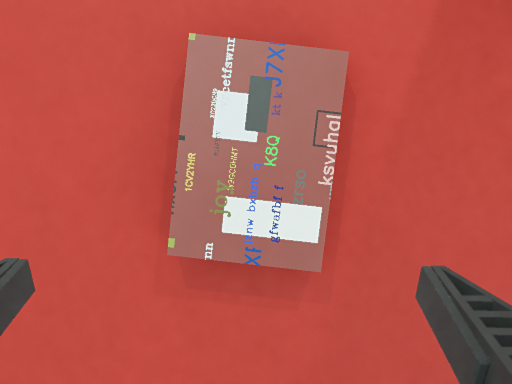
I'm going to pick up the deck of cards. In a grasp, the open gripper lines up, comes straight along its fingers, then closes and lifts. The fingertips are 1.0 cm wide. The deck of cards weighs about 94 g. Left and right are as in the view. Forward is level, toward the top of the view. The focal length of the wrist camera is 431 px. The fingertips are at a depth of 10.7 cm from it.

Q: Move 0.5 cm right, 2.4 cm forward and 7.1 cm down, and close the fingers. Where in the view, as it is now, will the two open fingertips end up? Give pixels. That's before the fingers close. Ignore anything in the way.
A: [133, 171] and [367, 175]

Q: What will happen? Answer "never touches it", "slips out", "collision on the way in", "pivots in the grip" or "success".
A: never touches it

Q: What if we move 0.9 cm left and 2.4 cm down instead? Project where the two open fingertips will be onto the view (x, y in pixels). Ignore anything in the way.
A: [44, 253] and [358, 259]

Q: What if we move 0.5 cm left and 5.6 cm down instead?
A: [97, 235] and [350, 239]

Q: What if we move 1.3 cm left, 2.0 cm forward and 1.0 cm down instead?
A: [1, 193] and [357, 199]

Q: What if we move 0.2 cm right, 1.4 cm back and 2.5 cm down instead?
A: [84, 295] and [393, 301]

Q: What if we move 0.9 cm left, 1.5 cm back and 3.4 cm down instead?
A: [62, 292] and [352, 297]

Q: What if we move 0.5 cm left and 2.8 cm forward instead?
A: [7, 163] and [400, 169]
